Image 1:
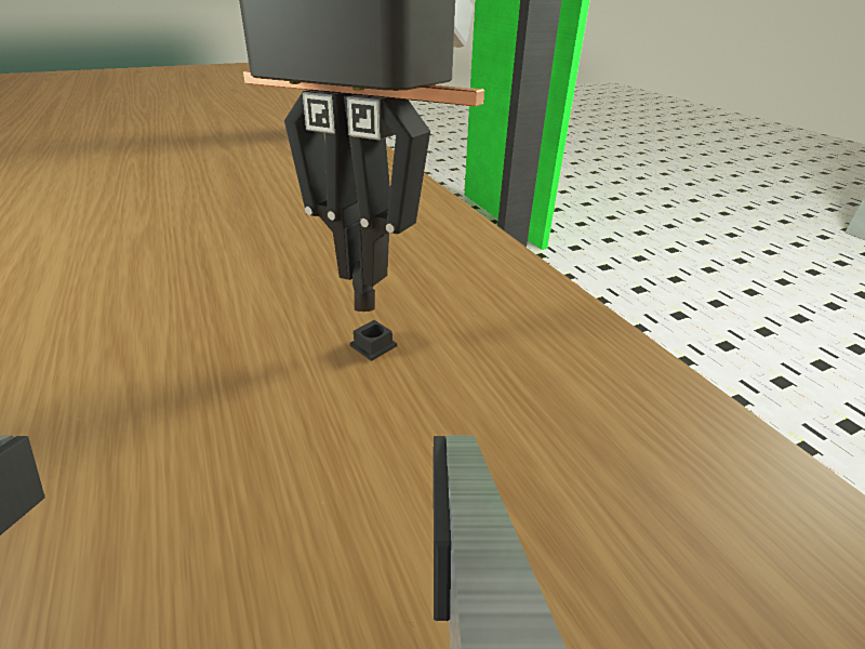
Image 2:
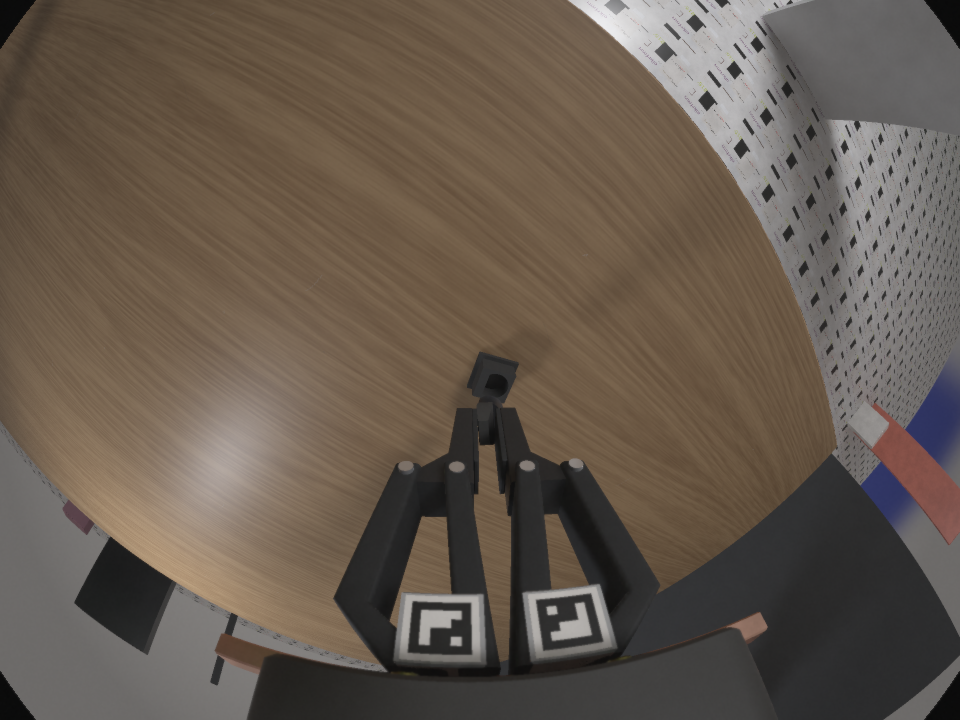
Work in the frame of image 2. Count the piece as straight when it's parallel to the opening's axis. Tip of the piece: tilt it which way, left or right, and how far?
5° to the left
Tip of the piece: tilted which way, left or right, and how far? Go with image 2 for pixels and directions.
5° to the right
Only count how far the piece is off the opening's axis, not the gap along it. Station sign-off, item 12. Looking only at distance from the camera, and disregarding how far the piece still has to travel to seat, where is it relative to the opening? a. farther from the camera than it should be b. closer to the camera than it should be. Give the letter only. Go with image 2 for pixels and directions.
a
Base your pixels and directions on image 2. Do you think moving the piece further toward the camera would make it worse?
No
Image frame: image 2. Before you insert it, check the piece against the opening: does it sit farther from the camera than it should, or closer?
Farther
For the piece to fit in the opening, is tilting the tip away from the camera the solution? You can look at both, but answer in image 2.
No
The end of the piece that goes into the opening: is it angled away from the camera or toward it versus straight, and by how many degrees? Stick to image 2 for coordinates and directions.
Away from the camera, 19°
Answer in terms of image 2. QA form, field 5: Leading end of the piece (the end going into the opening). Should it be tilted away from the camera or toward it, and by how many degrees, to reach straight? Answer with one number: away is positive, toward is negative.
-19°
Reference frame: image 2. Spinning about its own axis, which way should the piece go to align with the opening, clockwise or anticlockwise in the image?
It should go clockwise.
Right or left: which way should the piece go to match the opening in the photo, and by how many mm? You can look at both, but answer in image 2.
Right, 3.9 mm
